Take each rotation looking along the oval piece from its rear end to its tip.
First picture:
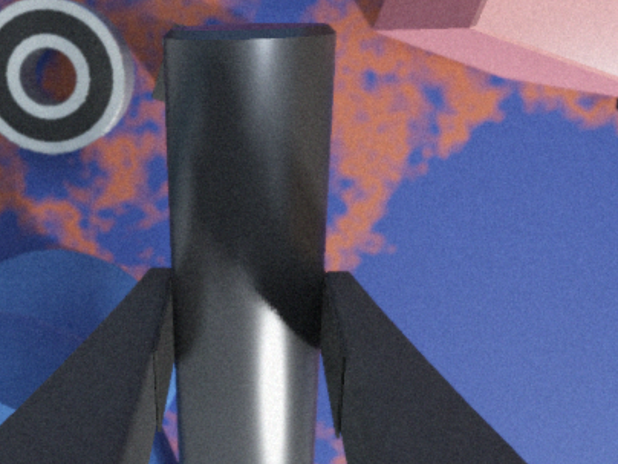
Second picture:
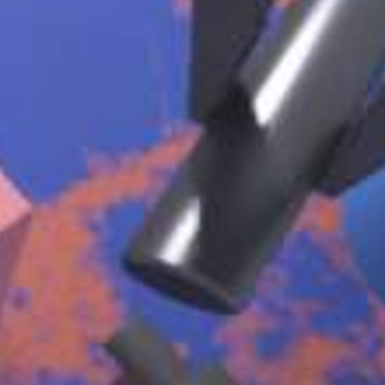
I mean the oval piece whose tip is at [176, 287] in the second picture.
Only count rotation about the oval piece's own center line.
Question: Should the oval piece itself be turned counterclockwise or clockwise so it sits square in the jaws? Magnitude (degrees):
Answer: Counterclockwise, 14°
